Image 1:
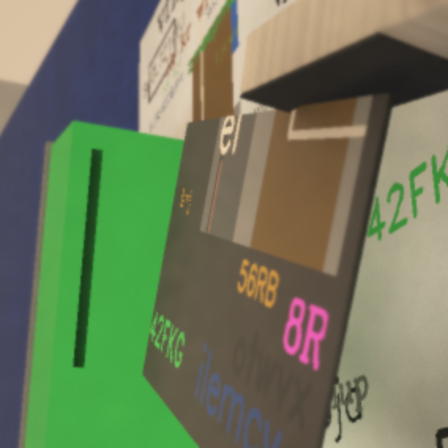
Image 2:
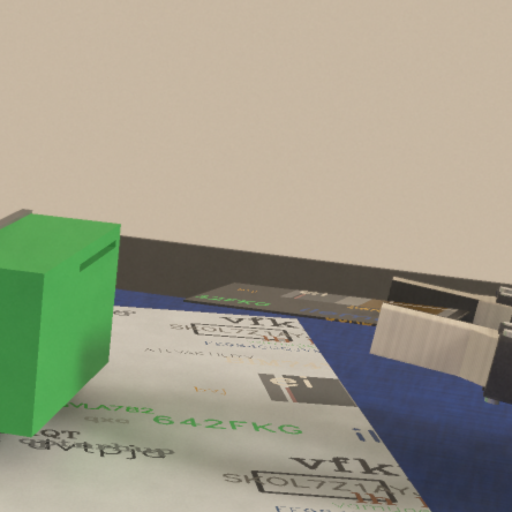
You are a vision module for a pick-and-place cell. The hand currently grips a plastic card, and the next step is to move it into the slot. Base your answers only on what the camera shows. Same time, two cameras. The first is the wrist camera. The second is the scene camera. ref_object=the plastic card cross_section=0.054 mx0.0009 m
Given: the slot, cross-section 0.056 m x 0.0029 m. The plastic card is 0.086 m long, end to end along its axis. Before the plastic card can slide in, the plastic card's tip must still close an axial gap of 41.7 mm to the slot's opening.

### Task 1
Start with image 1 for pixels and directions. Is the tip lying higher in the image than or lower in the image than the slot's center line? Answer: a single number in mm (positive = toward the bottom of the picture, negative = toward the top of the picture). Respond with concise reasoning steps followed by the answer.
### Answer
Tip at (166, 250), slot at (88, 257)
Gap along the axis ≈ 41.7 mm
Pushed straight in, it lands at (120, 259)
Its miss has a component of 1.4 px toward the bottom of the picture
Scale that way ≈ 3.89 px/mm
Offset = 1.4 / 3.89 = 0.4 mm
Final answer: 0.4
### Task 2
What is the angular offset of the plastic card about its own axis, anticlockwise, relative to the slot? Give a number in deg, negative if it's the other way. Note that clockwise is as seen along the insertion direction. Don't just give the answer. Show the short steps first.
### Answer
Across its tip, its midline runs from (145, 368) to (188, 129)
Matched to the slot, that would run from (151, 368) to (181, 128)
So it's rolled about 3° clockwise
Final answer: -3
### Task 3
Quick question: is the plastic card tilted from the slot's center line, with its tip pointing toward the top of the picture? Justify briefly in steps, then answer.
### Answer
Tip at (166, 250)
50 mm back along its center line: (240, 287)
If it were straight, that would be at (259, 231)
The difference has a component of 55.6 px toward the bottom of the picture
At about 6.53 px/mm, that's 55.6 / 6.53 = 8.5 mm
Its back end leans asin(8.5 / 50) = 10° that way, so its tip points toward the top of the picture
Final answer: yes
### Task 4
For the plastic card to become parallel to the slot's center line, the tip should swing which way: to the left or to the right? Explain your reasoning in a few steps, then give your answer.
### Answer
Tip at (166, 250)
50 mm back along its center line: (240, 287)
If it were straight, that would be at (259, 231)
The difference has a component of 16.6 px to the left
At about 6.01 px/mm, that's 16.6 / 6.01 = 2.8 mm
Its back end leans asin(2.8 / 50) = 3° that way, so its tip points to the right
Final answer: left
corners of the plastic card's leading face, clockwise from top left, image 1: (185, 129), (190, 130), (147, 368), (142, 367)
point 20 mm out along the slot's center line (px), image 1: (104, 253)
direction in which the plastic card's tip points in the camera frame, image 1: [-0.35, -0.16, 0.92]
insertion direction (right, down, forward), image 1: [-0.40, 0.01, 0.91]
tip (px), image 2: (209, 291)
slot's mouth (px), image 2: (98, 255)
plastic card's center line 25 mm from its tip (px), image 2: (277, 300)
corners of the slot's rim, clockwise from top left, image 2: (80, 264), (116, 239), (115, 247), (79, 272)
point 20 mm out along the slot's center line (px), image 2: (152, 262)
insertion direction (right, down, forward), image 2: [-0.95, -0.14, 0.29]
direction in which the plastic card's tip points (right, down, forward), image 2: [-0.88, -0.13, 0.46]
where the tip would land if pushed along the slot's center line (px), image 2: (96, 277)
